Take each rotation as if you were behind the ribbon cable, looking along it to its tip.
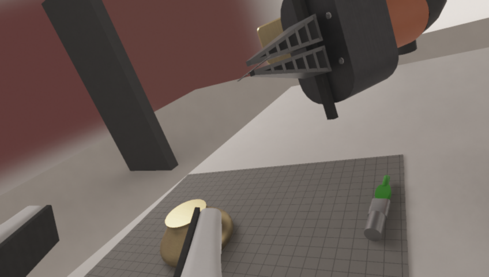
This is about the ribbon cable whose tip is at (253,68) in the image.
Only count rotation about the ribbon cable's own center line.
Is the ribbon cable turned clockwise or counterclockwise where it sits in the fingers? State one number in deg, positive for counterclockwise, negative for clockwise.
-17
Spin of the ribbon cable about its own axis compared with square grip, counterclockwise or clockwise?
clockwise
